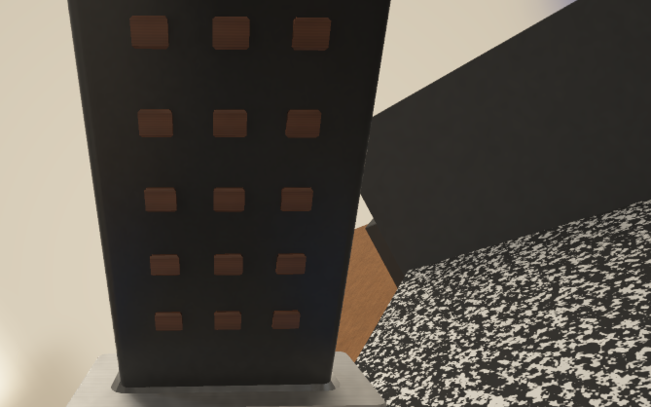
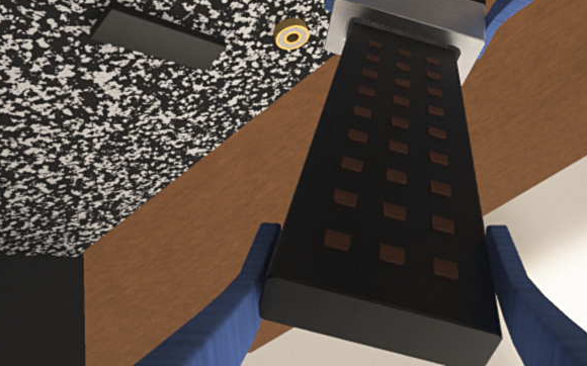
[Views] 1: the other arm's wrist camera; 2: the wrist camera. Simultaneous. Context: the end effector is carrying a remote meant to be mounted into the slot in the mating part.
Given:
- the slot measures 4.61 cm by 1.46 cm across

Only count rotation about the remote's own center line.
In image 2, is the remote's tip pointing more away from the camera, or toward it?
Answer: Away
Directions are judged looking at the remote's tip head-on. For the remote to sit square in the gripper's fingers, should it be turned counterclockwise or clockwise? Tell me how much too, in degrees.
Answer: 16° clockwise
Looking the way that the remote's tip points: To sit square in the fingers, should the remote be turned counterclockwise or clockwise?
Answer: Counterclockwise
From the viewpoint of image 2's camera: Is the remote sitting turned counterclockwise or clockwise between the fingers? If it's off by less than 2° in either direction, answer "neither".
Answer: Clockwise
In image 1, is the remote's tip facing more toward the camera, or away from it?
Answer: Away
